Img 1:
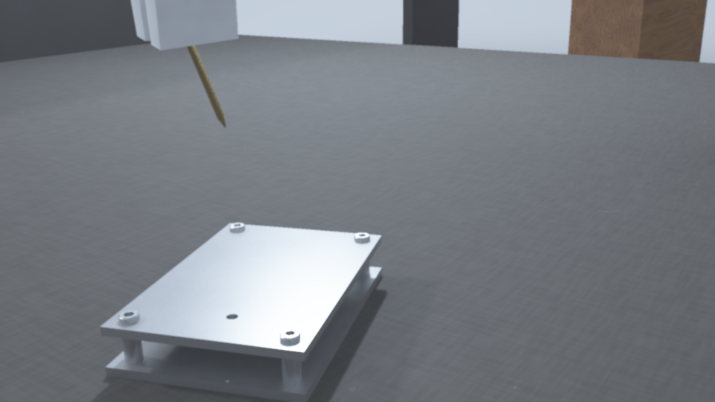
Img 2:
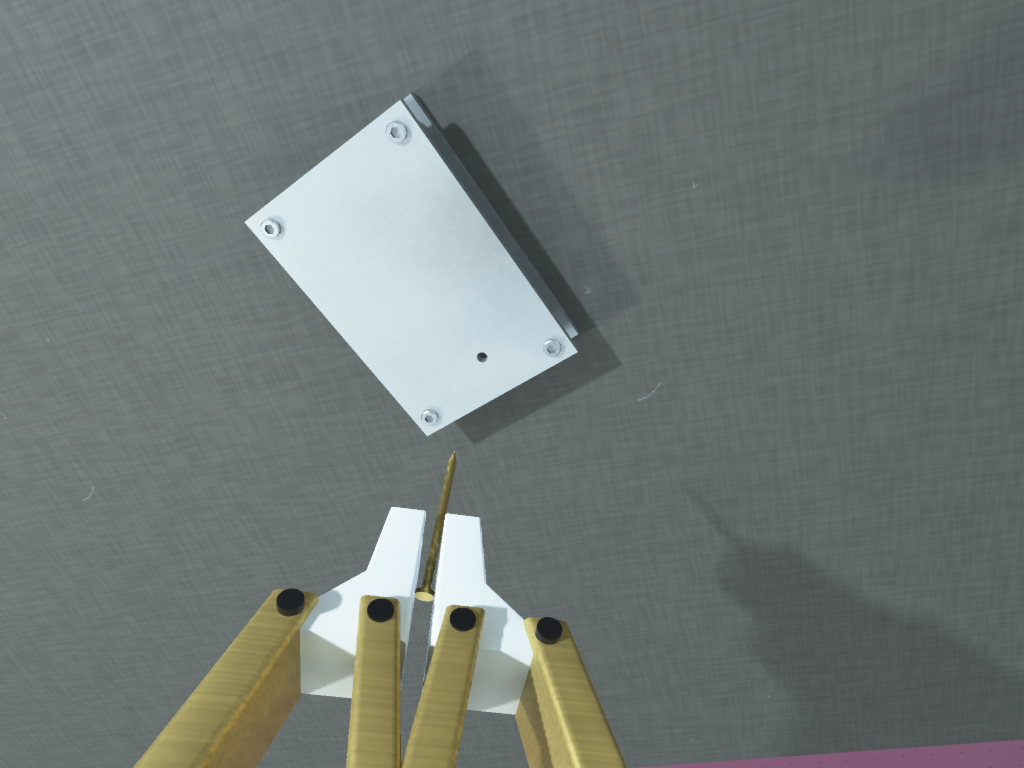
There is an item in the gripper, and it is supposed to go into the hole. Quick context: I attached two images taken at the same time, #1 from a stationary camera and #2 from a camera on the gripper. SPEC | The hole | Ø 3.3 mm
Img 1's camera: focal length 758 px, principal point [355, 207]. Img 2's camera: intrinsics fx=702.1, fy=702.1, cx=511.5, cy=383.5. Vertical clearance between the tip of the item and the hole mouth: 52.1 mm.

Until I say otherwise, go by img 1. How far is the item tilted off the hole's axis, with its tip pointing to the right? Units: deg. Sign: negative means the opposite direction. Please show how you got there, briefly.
Tip at [225, 127]
20 mm back along its center line: [194, 54]
If it were straight, that would be at [219, 46]
The difference has a component of 25.9 px to the left
At about 4.22 px/mm, that's 25.9 / 4.22 = 6.1 mm
Its back end leans asin(6.1 / 20) = 18° that way, so its tip points to the right
So: 18
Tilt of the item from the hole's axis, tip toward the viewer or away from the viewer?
Away
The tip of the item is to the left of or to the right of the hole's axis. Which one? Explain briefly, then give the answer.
Tip at [225, 127], hole at [232, 316]
Gap along the axis ≈ 52.1 mm
Pushed straight in, it lands at [238, 315]
Its miss has a component of 6.4 px to the right
Scale that way ≈ 3.72 px/mm
Offset = 6.4 / 3.72 = 1.7 mm
So: Right
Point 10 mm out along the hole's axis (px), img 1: [229, 282]
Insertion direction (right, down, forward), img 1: [0.01, 0.95, 0.32]
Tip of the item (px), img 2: [454, 451]
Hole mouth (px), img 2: [482, 357]
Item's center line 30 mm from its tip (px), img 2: [429, 570]
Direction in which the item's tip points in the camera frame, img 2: [0.12, -0.75, 0.65]
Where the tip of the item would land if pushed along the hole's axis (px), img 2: [483, 352]
